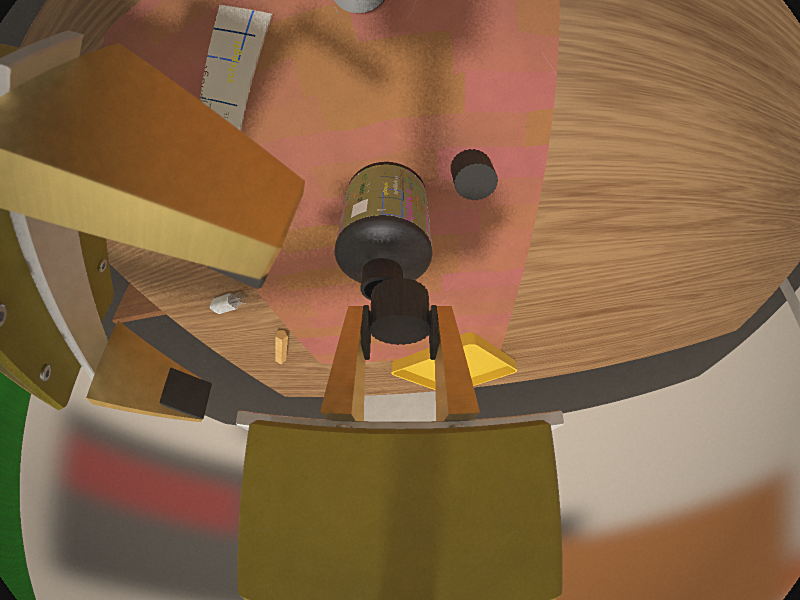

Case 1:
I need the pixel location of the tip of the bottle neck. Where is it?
(381, 291)

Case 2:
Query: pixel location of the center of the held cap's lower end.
(400, 295)

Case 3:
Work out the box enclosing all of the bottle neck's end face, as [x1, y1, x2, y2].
[361, 278, 402, 302]

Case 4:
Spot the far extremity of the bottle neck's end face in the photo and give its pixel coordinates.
(381, 302)

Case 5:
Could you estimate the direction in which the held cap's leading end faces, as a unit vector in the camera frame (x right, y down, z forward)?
[0.00, -0.82, 0.57]

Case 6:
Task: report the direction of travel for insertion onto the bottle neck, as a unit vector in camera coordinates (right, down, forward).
[0.00, -0.82, 0.57]

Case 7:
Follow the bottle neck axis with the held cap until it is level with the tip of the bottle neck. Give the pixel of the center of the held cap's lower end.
(400, 283)

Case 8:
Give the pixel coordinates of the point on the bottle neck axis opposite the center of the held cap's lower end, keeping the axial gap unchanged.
(381, 303)

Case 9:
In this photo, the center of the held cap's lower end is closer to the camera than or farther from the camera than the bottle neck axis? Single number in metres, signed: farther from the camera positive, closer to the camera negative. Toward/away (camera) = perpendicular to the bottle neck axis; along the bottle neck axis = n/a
-0.0064

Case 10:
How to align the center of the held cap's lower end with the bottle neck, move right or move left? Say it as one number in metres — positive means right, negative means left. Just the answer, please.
-0.0088

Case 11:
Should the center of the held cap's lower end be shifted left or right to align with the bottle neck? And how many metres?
Left, 0.0088 m

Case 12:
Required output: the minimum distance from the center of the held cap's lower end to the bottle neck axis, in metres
0.0108 m
